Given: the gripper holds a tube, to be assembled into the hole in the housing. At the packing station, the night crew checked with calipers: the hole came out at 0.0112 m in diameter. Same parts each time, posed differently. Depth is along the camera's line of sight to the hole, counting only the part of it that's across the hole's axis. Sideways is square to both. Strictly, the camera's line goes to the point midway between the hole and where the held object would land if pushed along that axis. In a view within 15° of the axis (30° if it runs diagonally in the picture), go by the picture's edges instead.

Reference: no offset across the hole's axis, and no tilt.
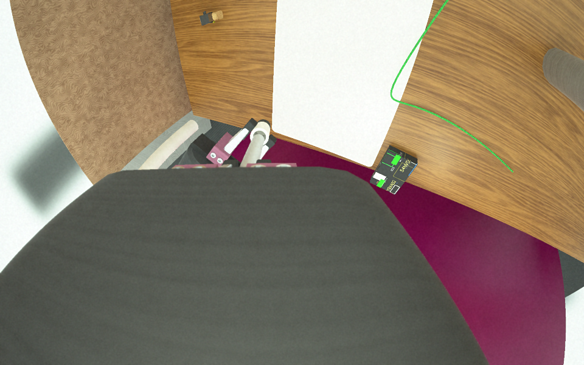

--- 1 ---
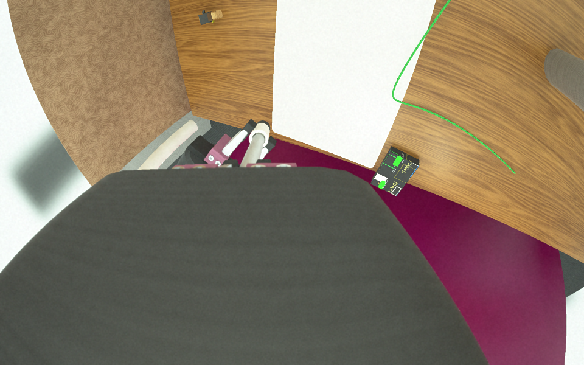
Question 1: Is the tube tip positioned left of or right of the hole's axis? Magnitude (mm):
0.0 mm
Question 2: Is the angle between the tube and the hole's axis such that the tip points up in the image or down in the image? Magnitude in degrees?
0 degrees
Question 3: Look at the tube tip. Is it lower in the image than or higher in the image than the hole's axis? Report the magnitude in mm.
Lower, 0.1 mm
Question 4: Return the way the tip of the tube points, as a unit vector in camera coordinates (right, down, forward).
[-0.05, -0.43, 0.90]
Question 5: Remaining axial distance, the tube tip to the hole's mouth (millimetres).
Hard to tell when looking along the axis: roughly 0 to 17 mm. A side view would help.

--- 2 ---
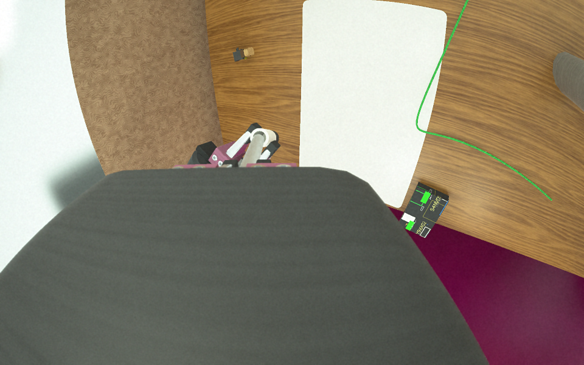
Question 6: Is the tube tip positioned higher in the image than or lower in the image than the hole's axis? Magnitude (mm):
Lower, 1.8 mm
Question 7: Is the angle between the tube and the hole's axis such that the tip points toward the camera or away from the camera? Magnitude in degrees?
Away, 11 degrees
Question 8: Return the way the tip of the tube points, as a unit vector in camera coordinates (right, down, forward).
[-0.06, -0.43, 0.90]
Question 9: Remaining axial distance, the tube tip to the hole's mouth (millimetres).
Hard to tell from this far: roughly 0 to 17 mm. A closer look would help.

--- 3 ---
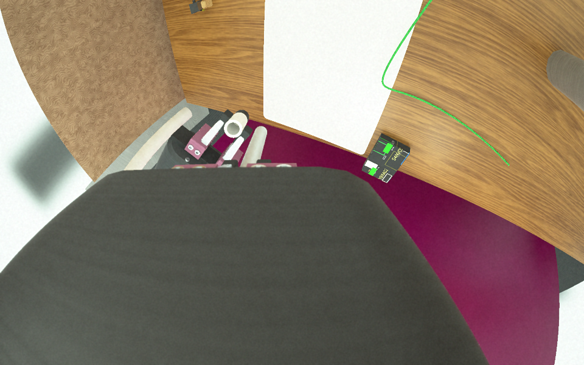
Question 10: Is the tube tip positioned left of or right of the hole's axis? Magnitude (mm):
Right, 21.5 mm
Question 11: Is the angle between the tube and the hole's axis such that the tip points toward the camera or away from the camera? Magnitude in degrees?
Toward, 3 degrees
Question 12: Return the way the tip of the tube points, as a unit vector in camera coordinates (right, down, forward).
[-0.02, -0.52, 0.86]
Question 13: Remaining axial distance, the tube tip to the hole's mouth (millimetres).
Hard to tell from this far: roughly 5 to 25 mm. A closer look would help.

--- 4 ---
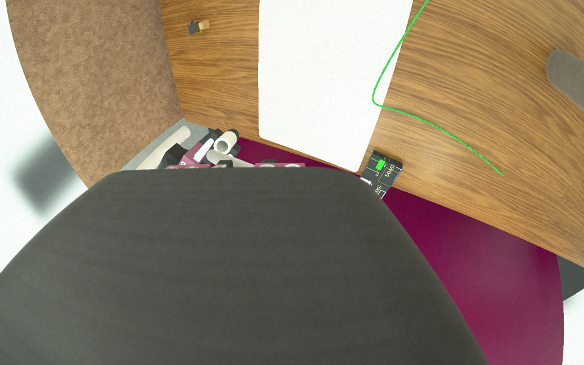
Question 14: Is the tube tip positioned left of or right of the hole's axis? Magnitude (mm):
Left, 1.6 mm
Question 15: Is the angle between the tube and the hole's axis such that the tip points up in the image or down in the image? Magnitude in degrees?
Down, 6 degrees
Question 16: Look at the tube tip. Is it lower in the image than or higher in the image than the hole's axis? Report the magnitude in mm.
0.0 mm
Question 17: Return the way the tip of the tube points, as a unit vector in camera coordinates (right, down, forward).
[-0.57, -0.23, 0.79]
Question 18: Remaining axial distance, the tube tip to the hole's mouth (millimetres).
Hard to tell from this far: roughly 21 to 42 mm. A closer look would help.
